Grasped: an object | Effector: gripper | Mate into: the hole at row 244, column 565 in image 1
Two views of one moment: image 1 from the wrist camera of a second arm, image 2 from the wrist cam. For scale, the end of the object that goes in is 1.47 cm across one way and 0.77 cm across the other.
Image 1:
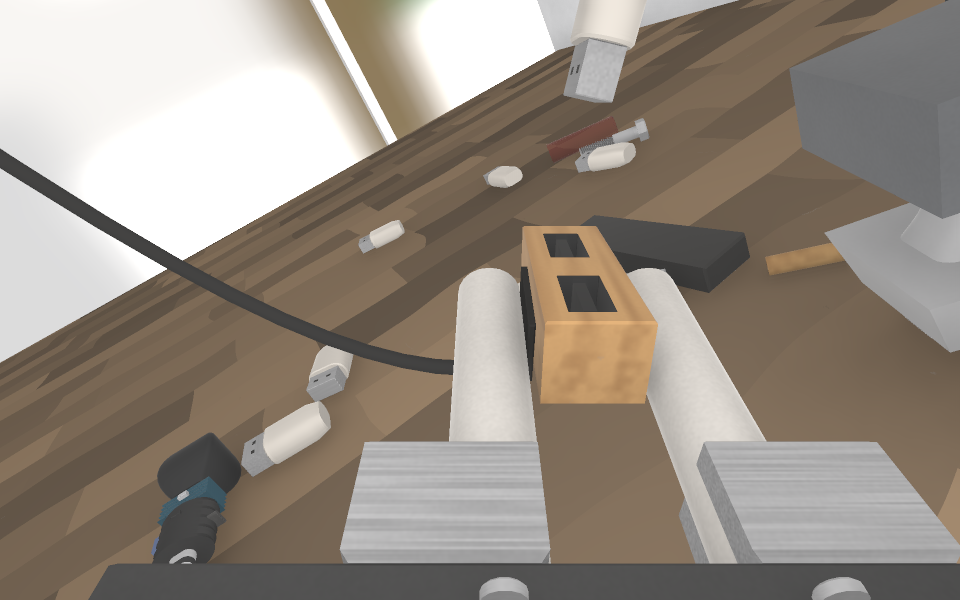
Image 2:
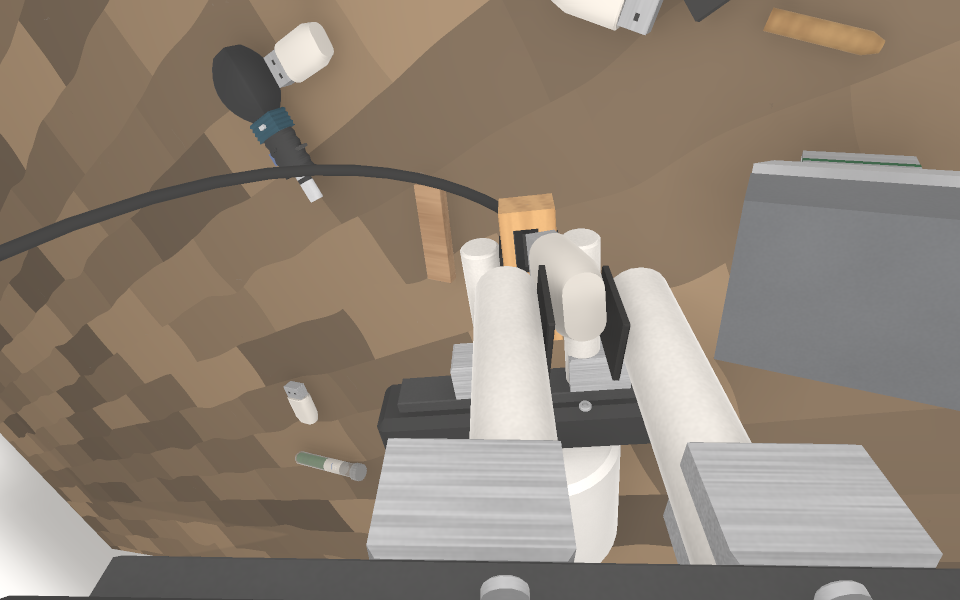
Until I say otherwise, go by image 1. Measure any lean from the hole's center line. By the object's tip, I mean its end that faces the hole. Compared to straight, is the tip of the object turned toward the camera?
Yes
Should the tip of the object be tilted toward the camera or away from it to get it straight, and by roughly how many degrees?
Away from the camera, 8°
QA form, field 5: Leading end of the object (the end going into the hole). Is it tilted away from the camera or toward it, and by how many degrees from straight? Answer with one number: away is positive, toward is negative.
-8°
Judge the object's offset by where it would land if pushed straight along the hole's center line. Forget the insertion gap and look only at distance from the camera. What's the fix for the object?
Move it toward the camera.
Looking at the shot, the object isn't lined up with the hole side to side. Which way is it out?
Right
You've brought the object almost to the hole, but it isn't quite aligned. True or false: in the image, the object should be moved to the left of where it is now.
True
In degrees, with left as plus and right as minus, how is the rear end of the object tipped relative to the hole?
-10°
